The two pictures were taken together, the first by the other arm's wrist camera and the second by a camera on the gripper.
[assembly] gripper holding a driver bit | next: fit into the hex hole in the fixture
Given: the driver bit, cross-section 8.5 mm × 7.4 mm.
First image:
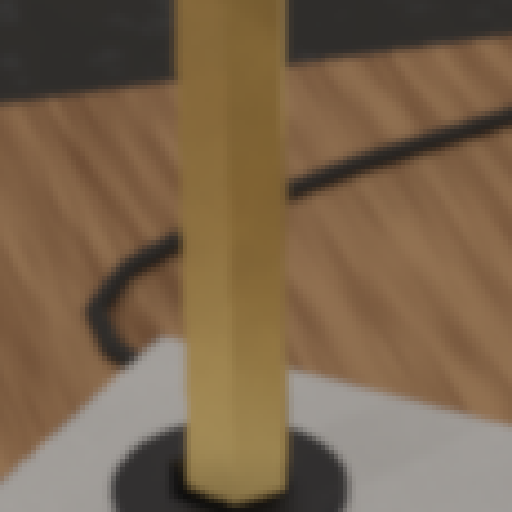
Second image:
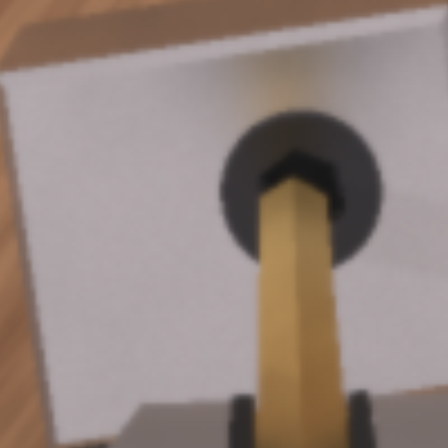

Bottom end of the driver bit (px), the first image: [239, 478]
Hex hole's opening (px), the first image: [229, 477]
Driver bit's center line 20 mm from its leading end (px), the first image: [234, 248]
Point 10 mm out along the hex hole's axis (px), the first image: [226, 365]
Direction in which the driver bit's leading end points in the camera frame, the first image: [0.01, 0.83, 0.55]
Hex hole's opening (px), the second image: [301, 195]
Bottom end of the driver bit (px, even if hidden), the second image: [293, 213]
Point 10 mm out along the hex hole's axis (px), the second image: [303, 230]
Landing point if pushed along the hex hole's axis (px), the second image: [293, 210]
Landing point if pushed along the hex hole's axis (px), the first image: [239, 489]
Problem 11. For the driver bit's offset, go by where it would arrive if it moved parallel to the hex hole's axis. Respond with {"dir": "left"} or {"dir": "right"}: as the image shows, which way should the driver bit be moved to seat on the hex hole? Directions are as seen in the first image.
{"dir": "left"}
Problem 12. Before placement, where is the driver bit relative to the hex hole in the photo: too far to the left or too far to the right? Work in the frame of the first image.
It's too far to the right.
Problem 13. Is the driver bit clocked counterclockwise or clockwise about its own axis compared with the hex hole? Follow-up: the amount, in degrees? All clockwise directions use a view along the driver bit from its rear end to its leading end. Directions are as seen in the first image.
6 degrees clockwise
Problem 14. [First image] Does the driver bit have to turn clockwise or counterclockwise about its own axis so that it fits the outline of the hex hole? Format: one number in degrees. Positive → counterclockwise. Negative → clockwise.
6
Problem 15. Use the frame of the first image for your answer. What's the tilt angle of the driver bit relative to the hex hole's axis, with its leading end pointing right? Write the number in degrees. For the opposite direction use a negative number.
0
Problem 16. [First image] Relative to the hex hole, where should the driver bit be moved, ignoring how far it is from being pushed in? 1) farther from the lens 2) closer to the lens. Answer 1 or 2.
1
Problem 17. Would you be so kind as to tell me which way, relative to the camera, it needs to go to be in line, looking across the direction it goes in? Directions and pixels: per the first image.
Away from the camera
